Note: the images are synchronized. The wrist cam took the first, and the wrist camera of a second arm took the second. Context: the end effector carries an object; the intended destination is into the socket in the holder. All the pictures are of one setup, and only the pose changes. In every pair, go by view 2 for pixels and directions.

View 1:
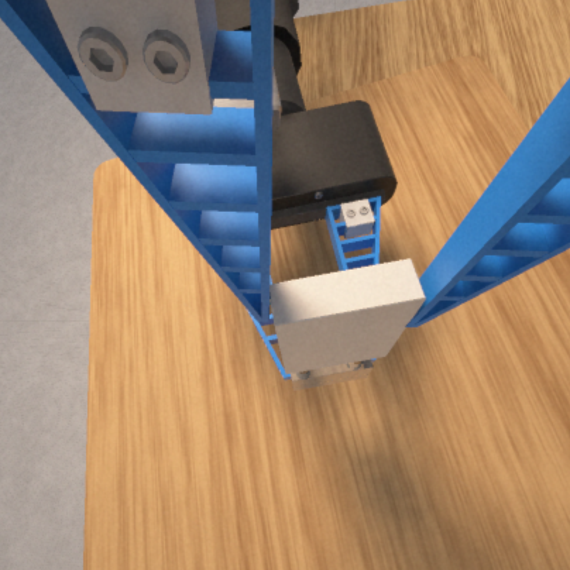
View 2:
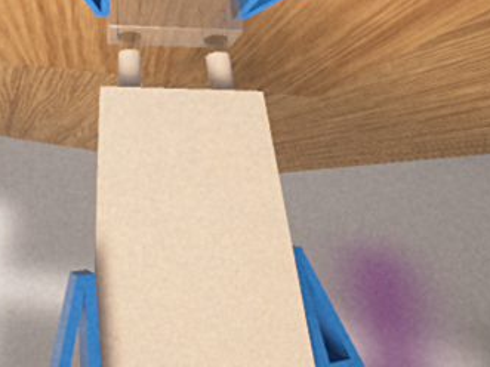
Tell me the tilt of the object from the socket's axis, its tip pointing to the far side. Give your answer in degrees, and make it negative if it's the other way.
0

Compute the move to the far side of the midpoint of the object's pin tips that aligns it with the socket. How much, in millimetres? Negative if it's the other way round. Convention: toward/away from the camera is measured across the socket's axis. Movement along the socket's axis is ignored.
-0.3

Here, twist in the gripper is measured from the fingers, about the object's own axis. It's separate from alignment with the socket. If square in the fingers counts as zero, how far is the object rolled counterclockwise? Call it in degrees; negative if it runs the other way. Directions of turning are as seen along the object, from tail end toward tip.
11
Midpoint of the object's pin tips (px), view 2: (173, 53)
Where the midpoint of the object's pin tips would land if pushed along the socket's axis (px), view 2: (172, 38)
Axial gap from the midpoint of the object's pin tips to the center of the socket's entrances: 5.3 mm

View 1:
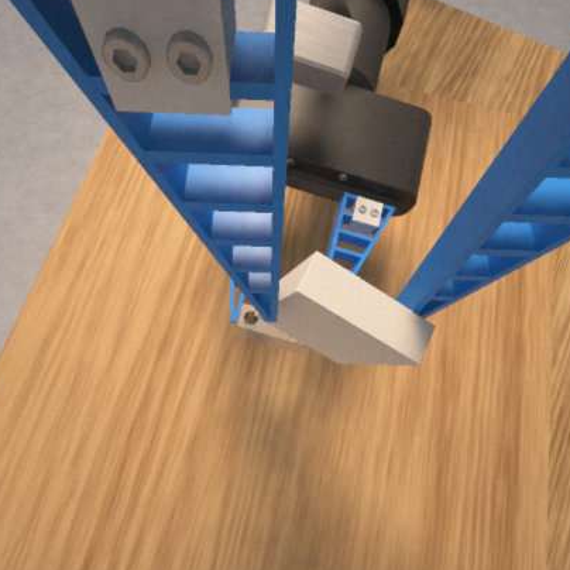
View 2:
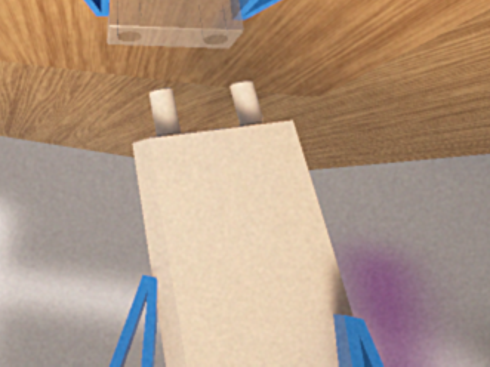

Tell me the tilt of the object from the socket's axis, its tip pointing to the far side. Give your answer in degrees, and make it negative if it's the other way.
-9

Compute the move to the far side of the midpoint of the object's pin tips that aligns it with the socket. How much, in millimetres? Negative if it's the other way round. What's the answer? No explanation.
-5.5

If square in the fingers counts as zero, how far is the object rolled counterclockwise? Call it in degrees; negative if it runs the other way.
-26
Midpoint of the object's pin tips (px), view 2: (202, 86)
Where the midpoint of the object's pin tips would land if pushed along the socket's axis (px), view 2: (197, 43)
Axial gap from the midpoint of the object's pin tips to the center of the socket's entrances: 14.8 mm

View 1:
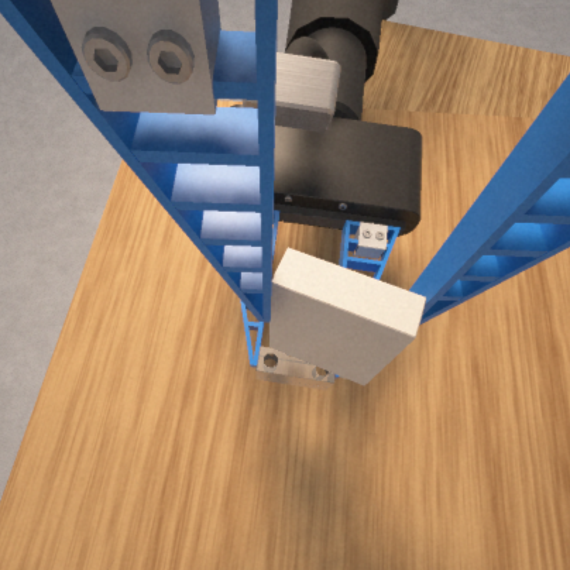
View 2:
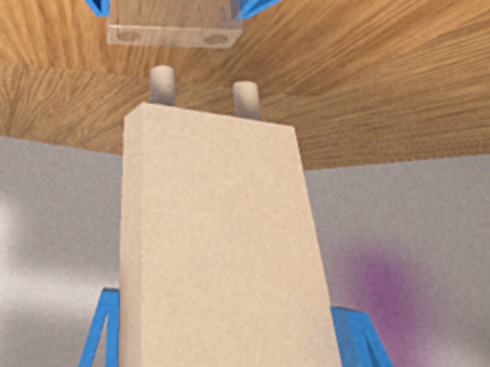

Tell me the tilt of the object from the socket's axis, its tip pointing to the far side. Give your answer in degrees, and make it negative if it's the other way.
4

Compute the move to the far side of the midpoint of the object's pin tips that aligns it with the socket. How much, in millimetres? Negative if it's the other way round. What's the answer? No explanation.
-2.2

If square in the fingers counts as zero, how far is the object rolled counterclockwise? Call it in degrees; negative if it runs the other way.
-21
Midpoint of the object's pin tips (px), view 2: (204, 76)
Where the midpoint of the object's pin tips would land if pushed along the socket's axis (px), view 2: (200, 39)
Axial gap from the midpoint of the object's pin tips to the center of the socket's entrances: 13.0 mm

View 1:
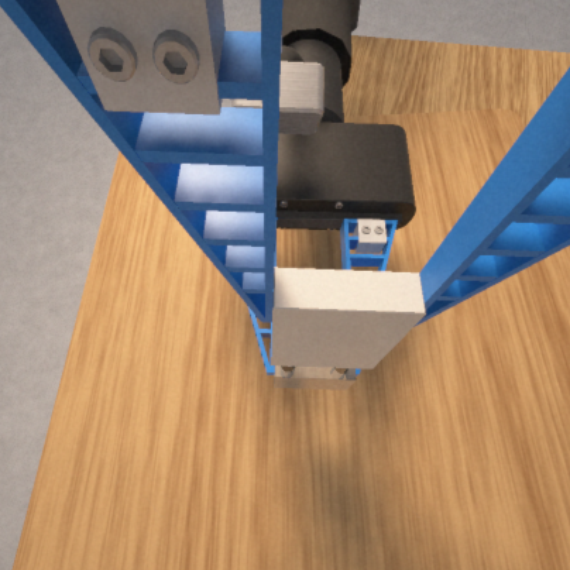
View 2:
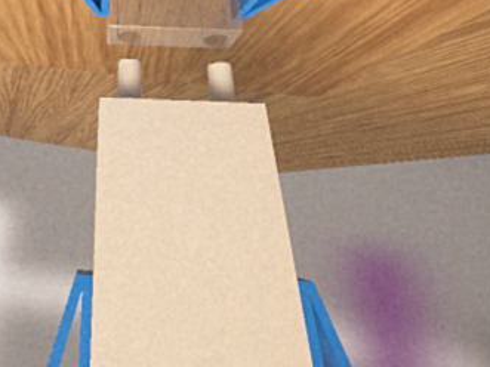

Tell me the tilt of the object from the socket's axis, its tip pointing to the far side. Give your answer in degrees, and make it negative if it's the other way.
0

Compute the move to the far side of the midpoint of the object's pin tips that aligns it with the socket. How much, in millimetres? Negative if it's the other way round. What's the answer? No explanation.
-0.1

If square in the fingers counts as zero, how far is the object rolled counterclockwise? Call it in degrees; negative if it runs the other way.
0
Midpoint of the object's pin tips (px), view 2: (174, 63)
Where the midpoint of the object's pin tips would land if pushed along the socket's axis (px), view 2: (172, 38)
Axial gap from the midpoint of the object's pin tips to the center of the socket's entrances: 8.7 mm

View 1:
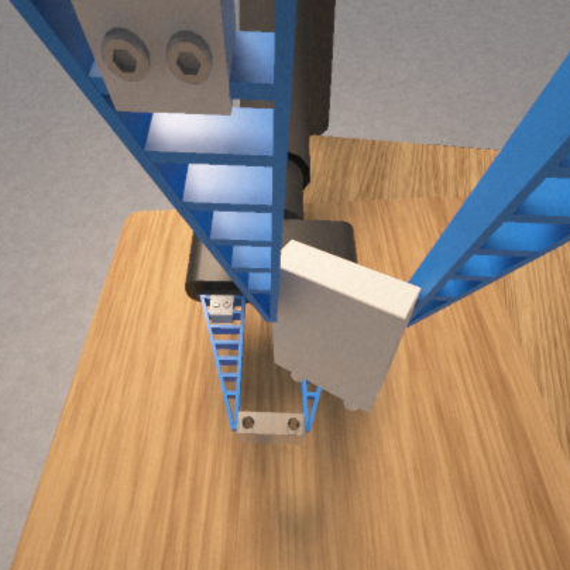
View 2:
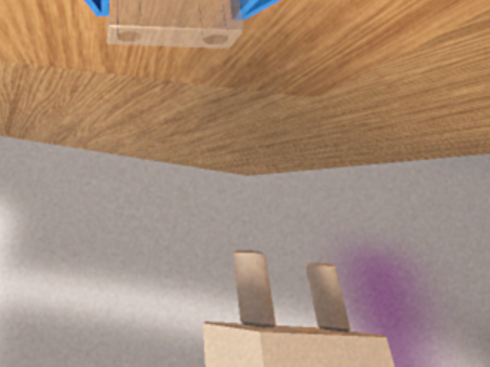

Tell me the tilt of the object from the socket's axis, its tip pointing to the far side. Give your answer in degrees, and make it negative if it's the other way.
8

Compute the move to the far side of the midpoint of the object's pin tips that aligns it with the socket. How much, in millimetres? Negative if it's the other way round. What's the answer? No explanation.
-8.3

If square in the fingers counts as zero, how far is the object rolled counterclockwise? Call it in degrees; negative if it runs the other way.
-32
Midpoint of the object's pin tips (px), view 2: (286, 258)
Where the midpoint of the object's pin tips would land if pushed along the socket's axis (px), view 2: (247, 41)
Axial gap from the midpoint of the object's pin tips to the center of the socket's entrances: 59.8 mm
